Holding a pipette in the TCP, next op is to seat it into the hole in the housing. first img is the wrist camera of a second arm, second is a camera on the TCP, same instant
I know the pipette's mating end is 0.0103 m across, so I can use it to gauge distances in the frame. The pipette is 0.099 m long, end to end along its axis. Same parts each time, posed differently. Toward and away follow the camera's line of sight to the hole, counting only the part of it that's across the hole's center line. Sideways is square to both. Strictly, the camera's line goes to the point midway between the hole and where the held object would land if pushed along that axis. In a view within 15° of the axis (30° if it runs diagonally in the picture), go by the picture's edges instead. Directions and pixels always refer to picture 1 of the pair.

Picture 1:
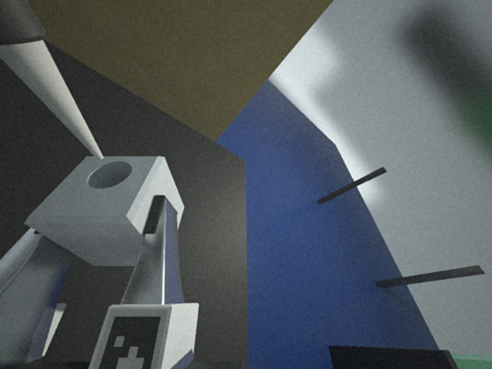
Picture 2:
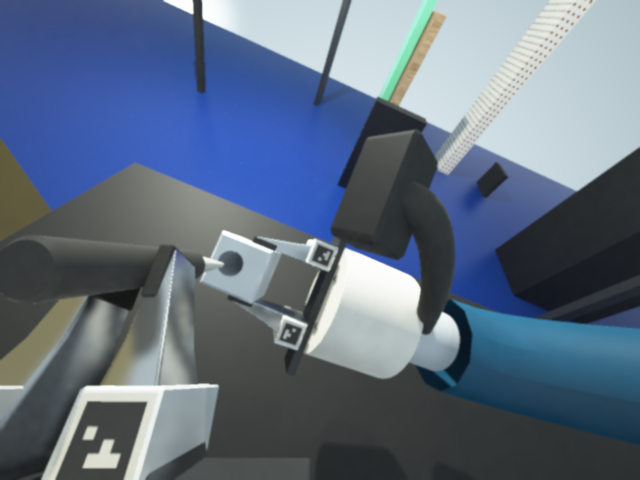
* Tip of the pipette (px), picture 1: (100, 158)

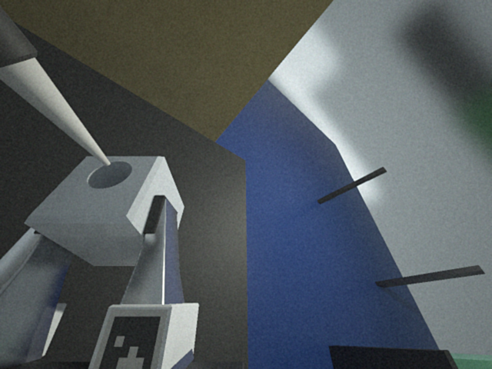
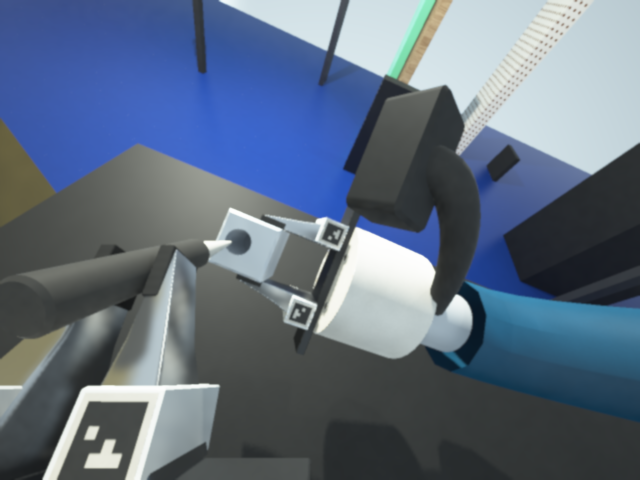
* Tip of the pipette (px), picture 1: (107, 164)

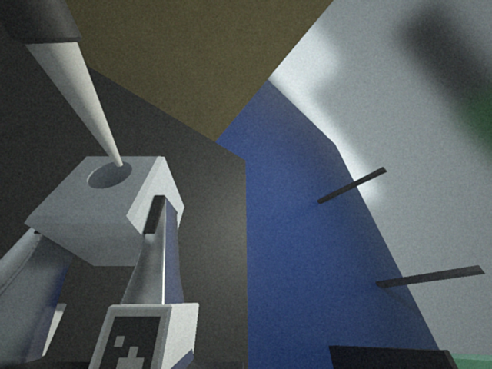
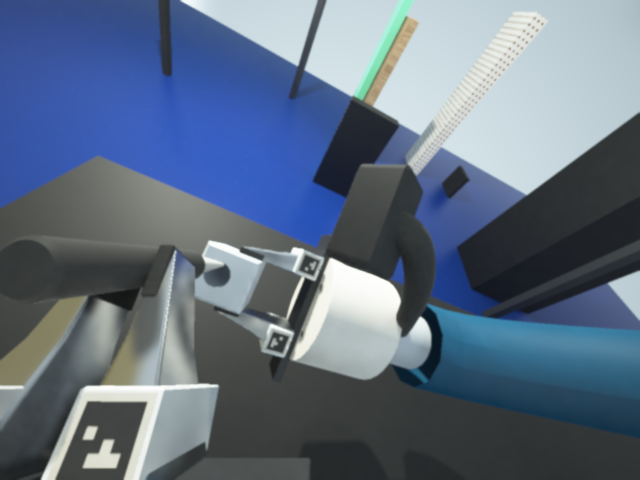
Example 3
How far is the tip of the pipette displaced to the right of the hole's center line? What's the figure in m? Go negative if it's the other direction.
0.0045
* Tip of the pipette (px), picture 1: (119, 165)

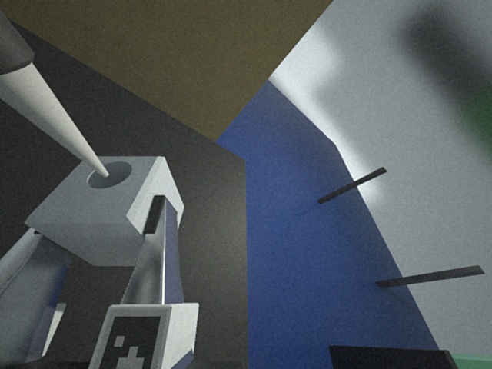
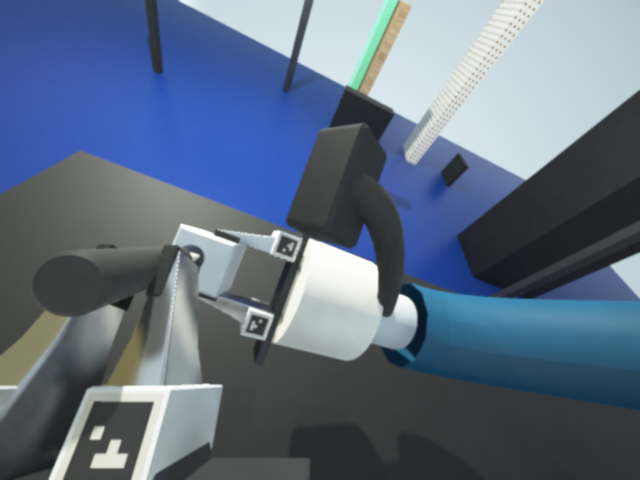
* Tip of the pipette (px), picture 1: (105, 174)

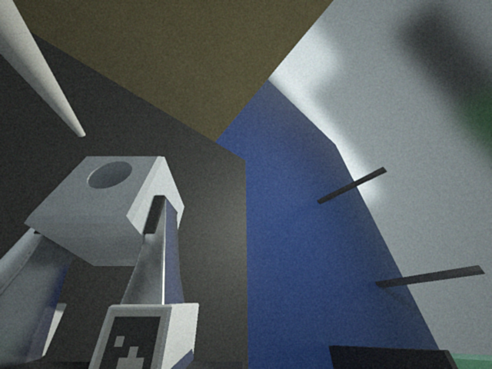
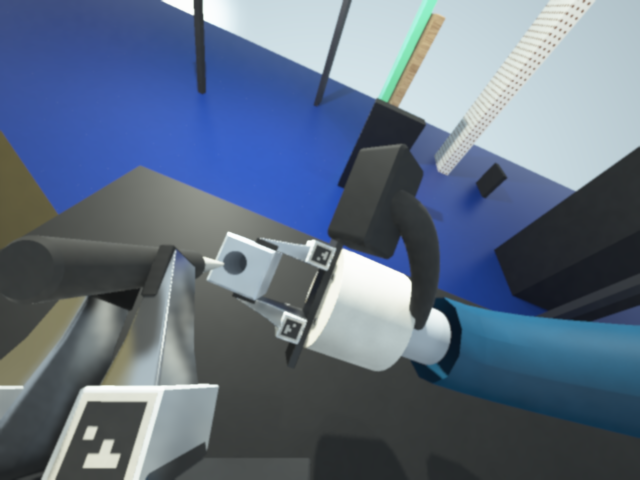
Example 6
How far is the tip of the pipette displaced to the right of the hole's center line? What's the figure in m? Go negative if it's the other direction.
0.0000
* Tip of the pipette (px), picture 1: (82, 135)
